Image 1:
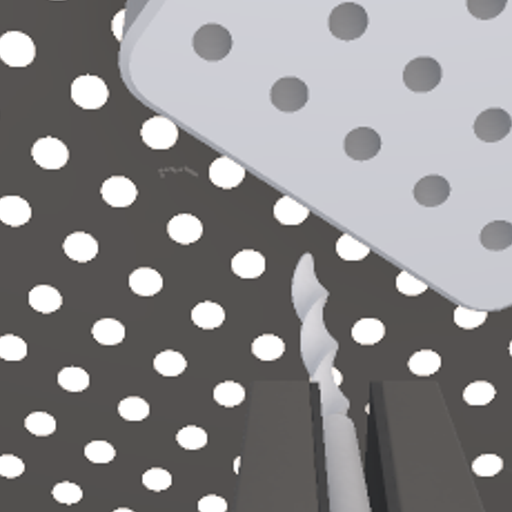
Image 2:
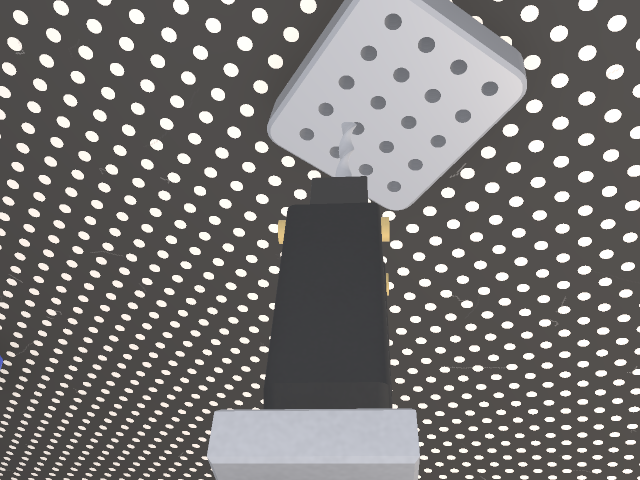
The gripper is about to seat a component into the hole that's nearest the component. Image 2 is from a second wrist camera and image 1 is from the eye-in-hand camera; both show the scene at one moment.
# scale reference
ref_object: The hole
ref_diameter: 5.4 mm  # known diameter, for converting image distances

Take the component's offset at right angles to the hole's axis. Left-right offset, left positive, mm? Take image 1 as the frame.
-1 mm

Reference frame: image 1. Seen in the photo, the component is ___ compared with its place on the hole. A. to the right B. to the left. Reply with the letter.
A

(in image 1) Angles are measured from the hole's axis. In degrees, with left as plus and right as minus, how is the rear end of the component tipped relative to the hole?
-4°

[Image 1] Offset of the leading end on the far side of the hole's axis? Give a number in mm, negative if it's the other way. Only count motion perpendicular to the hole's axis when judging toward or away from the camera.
2

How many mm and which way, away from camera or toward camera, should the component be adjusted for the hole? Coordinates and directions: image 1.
2 mm toward the camera.

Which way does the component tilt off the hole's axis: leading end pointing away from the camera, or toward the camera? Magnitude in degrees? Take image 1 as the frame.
2° away

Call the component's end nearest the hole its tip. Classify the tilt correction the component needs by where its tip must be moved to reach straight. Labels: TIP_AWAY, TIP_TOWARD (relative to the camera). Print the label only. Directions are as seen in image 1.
TIP_TOWARD

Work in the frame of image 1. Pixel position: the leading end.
(305,267)

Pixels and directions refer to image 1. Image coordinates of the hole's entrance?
(289,94)

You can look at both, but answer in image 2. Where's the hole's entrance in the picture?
(368,53)

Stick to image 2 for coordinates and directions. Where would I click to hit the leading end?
(349,124)

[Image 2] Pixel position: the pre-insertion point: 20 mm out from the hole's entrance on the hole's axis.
(363,85)

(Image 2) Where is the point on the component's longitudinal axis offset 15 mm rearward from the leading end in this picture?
(345,159)

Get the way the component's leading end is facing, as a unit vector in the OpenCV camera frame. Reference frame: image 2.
[0.10, -0.74, 0.67]

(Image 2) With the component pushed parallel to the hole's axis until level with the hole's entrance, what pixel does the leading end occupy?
(361,56)

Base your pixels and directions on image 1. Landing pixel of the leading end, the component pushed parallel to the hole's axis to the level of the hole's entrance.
(296,109)
